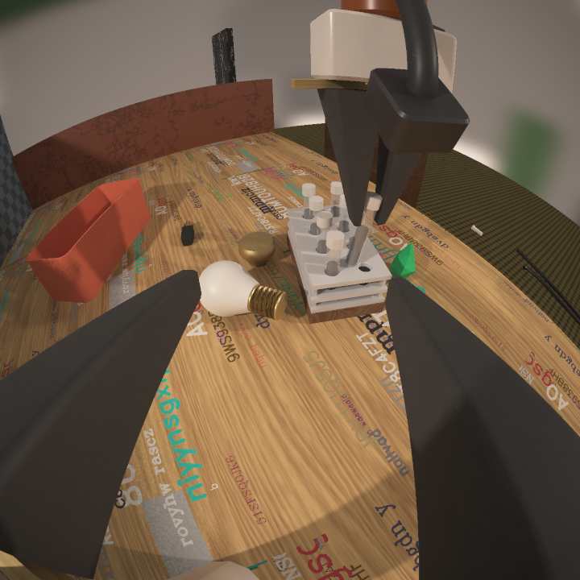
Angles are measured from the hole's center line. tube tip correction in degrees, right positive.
9
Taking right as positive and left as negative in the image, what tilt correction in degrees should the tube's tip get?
9°
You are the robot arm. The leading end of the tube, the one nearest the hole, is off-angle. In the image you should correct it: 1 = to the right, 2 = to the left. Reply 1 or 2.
1
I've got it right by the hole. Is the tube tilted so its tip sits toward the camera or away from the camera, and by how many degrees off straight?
Tip toward the camera, 4°
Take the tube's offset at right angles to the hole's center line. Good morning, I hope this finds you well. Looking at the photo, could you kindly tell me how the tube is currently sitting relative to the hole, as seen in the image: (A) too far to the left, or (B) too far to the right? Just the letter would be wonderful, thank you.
A
